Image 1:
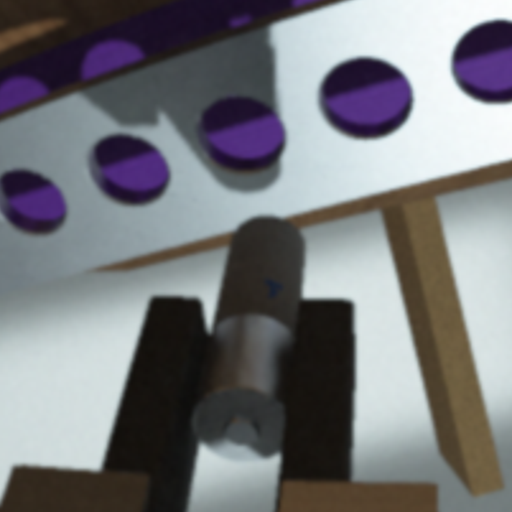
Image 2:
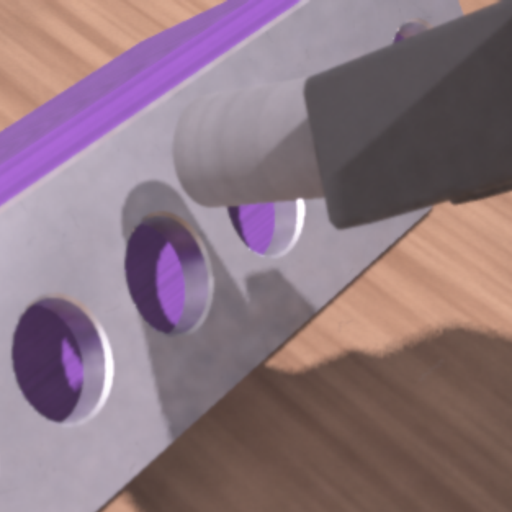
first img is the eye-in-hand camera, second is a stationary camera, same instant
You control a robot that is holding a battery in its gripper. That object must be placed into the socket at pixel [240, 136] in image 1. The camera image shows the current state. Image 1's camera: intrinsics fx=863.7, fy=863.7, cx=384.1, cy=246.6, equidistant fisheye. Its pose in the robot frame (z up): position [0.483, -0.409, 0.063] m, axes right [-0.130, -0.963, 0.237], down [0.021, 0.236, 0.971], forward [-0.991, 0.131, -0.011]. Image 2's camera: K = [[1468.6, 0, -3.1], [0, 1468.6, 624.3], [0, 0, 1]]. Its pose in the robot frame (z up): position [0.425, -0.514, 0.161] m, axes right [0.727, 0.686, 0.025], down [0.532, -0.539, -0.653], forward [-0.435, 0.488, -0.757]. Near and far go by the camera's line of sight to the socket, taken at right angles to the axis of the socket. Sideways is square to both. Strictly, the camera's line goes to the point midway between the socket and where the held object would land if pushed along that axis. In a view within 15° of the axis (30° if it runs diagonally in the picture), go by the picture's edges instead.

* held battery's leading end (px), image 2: (209, 151)

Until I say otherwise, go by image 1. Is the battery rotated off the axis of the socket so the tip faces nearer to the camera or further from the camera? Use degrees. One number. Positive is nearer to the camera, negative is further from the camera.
-10
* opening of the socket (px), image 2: (170, 274)
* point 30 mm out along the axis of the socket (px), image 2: (336, 225)
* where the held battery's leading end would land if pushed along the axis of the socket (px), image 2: (117, 185)
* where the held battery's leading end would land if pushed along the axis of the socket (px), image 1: (278, 192)

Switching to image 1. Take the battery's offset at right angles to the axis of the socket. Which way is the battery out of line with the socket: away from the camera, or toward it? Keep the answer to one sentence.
It is out of line away from the camera.

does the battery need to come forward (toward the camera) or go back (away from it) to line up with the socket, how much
forward, 11.3 mm
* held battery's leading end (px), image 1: (268, 248)

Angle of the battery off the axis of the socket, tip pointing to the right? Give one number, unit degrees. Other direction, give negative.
0

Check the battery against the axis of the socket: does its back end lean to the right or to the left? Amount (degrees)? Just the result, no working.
0°

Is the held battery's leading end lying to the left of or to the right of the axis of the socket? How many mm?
9.8 mm right

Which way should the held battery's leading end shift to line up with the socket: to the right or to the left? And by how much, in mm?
9.8 mm left
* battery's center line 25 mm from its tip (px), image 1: (256, 324)
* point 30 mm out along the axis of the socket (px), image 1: (214, 232)

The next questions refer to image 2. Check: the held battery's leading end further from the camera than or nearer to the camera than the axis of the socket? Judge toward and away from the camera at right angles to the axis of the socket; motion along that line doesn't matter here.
nearer

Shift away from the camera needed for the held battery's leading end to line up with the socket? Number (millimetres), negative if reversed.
5.3

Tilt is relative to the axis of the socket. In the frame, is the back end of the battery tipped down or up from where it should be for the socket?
down

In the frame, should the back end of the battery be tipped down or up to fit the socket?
up
